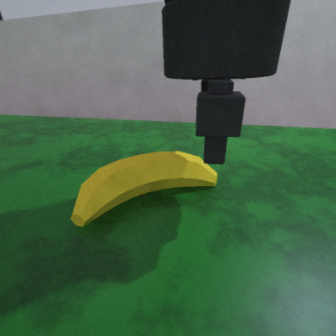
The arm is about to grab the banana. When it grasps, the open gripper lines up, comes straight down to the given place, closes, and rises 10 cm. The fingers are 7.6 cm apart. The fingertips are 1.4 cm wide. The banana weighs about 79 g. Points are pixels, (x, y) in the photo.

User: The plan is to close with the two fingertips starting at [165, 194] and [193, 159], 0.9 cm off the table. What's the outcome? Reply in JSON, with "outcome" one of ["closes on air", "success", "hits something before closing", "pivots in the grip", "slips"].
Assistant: {"outcome": "success"}
